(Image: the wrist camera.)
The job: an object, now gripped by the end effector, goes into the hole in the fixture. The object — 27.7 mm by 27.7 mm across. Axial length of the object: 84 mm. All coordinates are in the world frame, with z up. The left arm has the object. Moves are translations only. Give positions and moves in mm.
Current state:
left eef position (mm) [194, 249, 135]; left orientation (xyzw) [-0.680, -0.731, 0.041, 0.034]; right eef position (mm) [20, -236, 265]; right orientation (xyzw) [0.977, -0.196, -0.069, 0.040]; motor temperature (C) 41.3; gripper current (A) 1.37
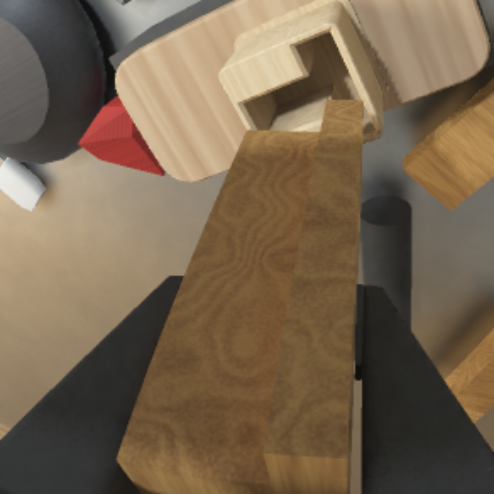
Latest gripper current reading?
1.37 A
